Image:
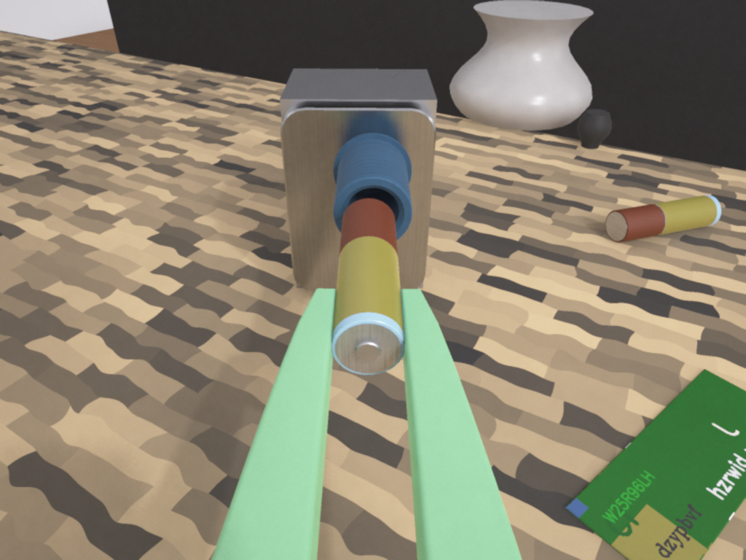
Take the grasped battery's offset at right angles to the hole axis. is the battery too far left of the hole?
yes
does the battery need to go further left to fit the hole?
no
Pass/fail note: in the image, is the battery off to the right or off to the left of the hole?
Off to the left
